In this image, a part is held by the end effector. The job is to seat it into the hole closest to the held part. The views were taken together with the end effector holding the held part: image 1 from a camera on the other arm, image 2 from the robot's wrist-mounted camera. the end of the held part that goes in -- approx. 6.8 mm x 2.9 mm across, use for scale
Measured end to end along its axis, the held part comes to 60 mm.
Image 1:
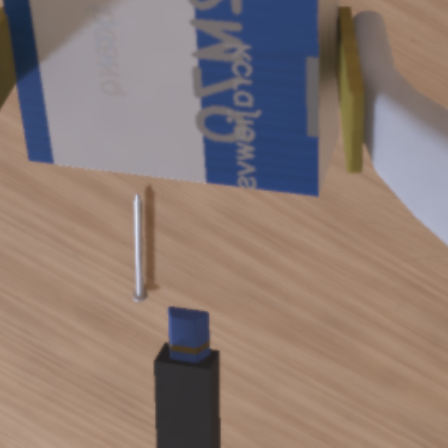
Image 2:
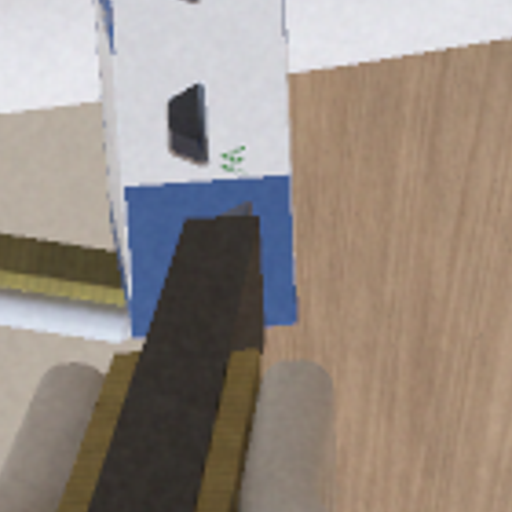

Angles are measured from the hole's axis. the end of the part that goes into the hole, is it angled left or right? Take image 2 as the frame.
right

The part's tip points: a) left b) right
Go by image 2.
b

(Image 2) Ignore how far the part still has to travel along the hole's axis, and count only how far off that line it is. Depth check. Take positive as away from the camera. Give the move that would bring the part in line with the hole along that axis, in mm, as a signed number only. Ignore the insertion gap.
-0.6

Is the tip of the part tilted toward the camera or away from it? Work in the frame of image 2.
away

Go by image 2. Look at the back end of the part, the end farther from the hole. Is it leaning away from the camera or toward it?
Toward it

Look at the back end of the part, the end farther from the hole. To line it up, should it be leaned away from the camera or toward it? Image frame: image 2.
Away
